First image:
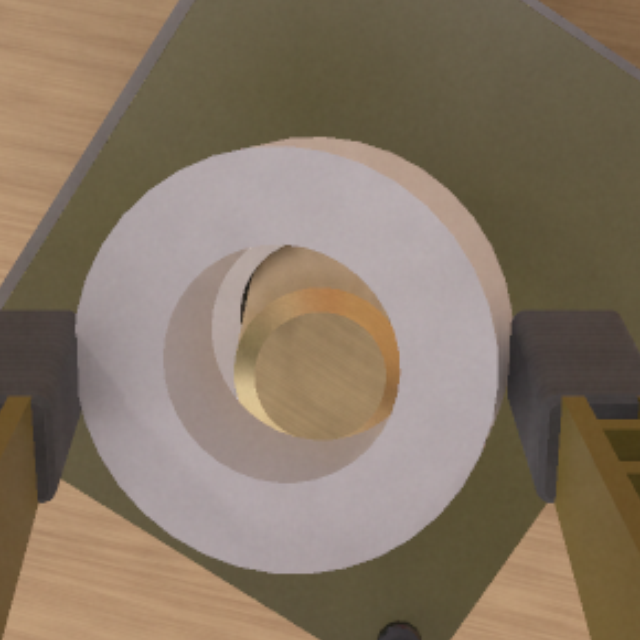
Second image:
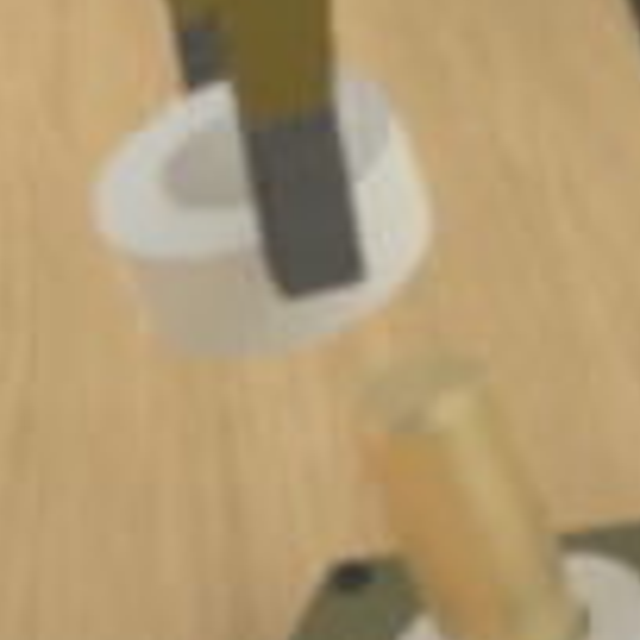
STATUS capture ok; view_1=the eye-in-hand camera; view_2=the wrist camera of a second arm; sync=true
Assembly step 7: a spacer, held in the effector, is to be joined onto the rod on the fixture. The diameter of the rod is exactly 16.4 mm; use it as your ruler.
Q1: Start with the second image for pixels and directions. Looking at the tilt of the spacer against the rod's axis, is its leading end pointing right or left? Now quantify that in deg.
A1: left, 1 degree
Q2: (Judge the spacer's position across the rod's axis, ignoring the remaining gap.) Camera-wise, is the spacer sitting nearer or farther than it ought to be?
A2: nearer
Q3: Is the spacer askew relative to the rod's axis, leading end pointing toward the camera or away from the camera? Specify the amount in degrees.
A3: away, 12 degrees
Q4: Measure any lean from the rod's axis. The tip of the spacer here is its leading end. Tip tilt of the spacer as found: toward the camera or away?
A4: As found, the tip is tilted 12° away from the camera.
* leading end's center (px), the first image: (317, 333)
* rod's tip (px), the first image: (320, 377)
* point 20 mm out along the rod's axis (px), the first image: (323, 426)
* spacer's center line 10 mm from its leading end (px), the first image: (290, 356)
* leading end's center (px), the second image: (284, 258)
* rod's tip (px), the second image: (414, 382)
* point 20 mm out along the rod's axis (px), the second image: (349, 225)
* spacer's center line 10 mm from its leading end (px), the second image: (253, 183)
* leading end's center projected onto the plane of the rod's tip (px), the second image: (350, 414)
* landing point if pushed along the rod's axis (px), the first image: (314, 296)
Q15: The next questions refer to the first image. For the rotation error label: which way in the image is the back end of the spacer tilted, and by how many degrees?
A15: Left, 12°
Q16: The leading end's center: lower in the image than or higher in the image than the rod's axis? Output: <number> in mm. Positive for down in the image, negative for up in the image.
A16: -7.6
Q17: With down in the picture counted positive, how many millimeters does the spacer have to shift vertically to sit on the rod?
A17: 7.6 mm
